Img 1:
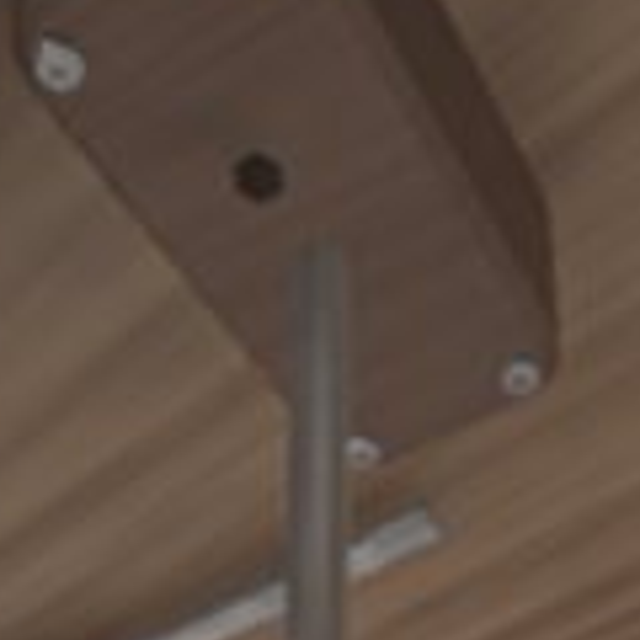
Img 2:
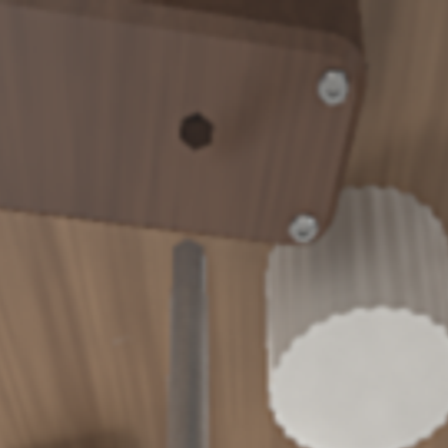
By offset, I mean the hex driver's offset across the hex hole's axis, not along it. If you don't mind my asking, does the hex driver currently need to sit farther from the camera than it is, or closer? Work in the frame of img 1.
farther
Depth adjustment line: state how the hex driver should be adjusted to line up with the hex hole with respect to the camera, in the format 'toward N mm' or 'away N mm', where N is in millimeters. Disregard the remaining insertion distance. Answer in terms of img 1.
away 4.2 mm
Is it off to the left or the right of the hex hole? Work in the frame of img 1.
right
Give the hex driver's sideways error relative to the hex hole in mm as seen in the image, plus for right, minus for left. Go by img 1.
+6.5 mm
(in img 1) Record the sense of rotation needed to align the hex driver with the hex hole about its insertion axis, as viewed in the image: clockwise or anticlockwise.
clockwise
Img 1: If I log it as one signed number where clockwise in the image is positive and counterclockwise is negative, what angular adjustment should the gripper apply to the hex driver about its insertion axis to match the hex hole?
8.6°
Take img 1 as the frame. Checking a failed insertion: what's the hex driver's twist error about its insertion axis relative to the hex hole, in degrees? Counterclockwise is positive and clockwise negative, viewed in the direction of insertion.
8.6°
